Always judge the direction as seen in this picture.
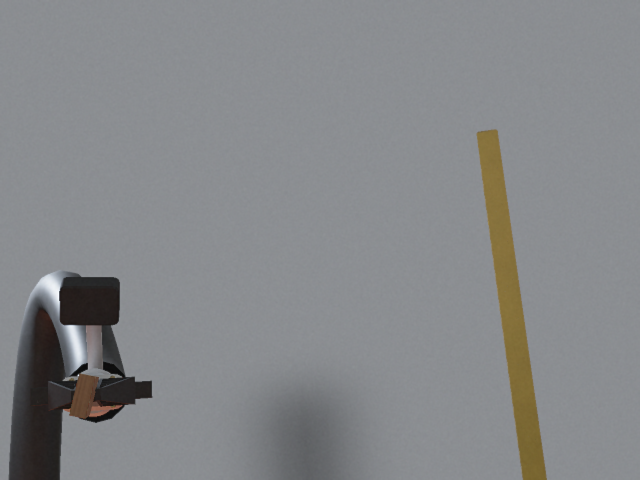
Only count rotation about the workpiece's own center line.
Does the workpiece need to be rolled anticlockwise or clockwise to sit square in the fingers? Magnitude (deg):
15° anticlockwise
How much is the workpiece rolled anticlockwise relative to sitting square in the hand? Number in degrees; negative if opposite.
-15
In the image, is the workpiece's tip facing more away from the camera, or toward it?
Toward
